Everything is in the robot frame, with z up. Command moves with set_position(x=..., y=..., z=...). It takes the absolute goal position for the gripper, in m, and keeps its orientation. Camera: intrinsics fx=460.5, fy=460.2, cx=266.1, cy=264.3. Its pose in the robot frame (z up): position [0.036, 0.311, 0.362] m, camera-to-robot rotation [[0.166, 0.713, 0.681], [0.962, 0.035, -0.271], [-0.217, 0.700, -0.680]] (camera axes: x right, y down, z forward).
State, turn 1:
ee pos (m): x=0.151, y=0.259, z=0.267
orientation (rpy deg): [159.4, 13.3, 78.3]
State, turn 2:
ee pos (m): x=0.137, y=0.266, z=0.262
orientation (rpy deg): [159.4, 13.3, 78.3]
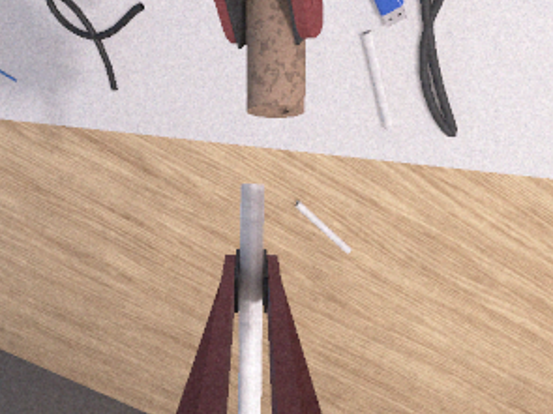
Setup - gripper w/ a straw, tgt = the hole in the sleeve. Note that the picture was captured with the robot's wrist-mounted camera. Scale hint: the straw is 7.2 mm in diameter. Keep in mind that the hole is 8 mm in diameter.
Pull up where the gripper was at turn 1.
x=0.151, y=0.259, z=0.267
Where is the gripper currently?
x=0.137, y=0.266, z=0.262
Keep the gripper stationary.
set_position(x=0.137, y=0.266, z=0.262)
